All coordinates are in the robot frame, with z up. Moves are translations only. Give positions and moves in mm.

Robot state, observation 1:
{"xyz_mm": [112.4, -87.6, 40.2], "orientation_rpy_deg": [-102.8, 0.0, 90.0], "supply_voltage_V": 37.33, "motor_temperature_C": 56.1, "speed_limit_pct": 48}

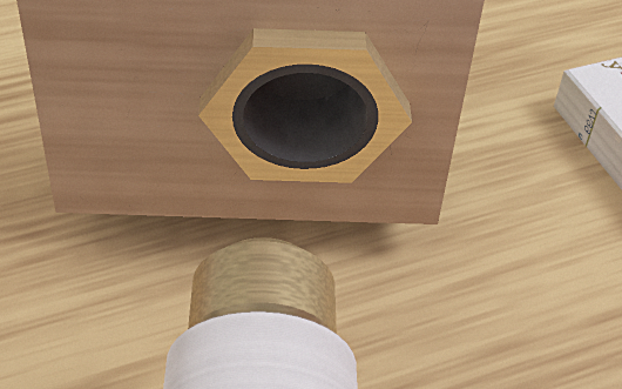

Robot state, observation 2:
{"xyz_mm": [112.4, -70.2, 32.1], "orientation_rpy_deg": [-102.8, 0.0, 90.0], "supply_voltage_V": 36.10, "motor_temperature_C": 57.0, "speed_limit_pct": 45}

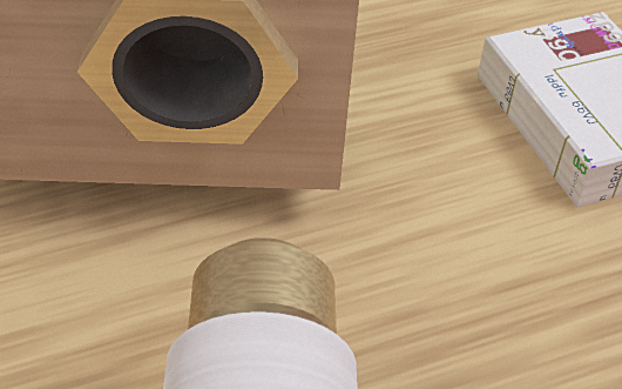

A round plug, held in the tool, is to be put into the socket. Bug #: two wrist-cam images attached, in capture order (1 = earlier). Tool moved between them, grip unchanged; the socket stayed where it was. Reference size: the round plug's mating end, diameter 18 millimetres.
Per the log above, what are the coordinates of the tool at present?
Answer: [112.4, -70.2, 32.1]
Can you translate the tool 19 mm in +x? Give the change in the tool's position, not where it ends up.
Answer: [19.0, 0.0, 0.0]
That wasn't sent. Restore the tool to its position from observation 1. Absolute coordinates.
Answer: [112.4, -87.6, 40.2]
